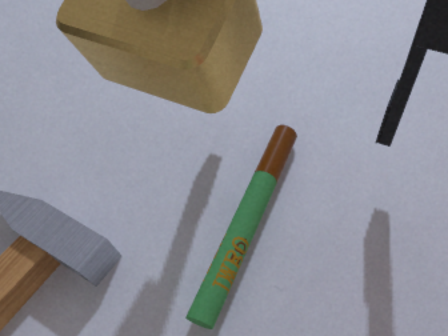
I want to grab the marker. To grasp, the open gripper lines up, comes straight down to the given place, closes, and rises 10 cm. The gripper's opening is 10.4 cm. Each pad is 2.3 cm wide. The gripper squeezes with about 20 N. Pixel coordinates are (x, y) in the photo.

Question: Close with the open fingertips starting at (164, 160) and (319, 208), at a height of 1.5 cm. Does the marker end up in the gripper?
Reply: No.
